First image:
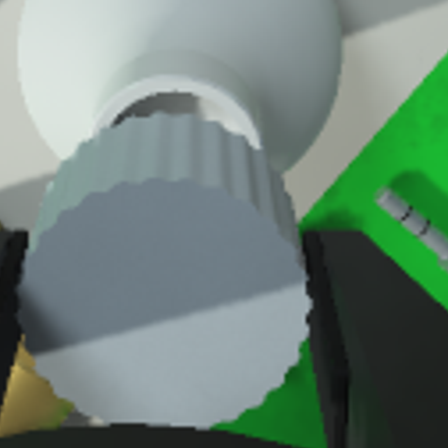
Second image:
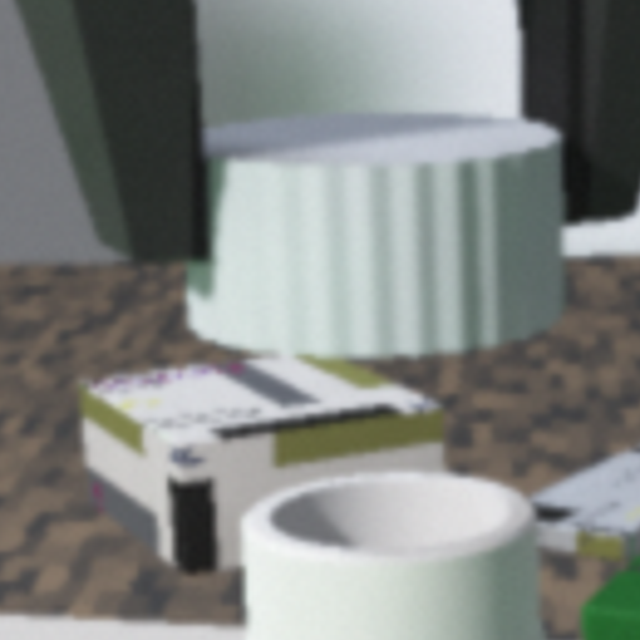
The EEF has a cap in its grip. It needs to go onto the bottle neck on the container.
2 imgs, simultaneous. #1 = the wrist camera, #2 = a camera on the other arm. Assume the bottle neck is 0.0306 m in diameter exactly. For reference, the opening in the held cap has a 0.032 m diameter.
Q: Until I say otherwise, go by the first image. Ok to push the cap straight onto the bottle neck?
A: Yes. It's lined up and straight, so guide it straight on.
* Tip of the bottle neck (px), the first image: (174, 160)
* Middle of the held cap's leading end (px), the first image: (167, 230)
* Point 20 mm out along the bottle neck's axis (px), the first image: (170, 227)
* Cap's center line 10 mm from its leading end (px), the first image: (165, 272)
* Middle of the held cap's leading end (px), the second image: (377, 315)
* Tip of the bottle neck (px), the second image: (390, 512)
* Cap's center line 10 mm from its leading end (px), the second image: (373, 216)
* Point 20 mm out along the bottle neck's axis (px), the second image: (382, 323)
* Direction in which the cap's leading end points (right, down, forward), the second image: [0.01, 0.94, 0.34]
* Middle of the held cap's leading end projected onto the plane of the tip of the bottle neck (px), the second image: (386, 513)
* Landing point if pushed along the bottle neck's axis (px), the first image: (171, 159)
